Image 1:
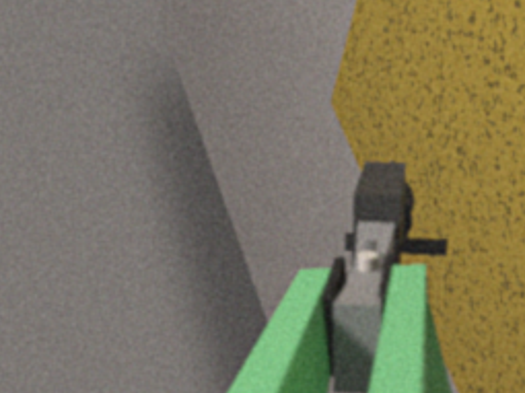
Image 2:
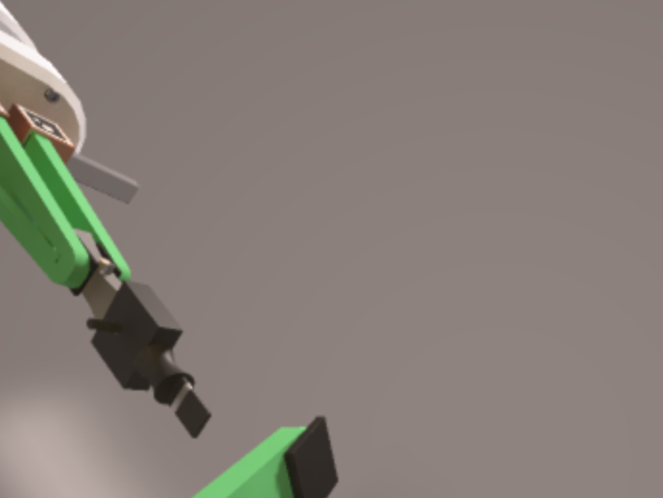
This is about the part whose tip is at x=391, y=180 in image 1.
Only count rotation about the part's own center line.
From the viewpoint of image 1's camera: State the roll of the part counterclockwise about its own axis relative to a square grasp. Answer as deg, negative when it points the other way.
-5.9
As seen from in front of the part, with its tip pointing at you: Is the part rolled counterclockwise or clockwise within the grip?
Counterclockwise
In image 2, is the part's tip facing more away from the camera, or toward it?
Toward
